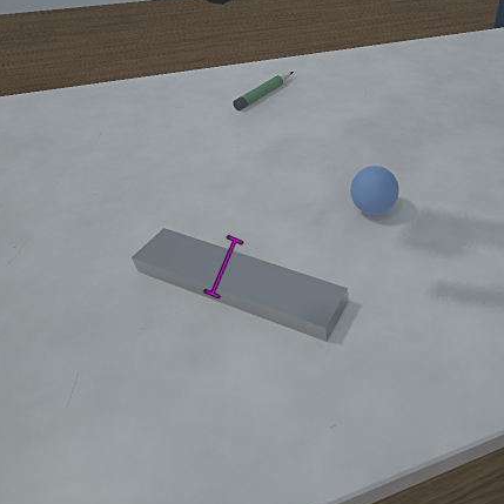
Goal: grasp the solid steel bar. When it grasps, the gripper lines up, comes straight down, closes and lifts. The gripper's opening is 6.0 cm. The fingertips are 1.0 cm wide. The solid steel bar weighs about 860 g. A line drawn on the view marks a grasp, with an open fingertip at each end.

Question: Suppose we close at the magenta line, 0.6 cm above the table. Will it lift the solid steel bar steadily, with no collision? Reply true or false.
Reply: false
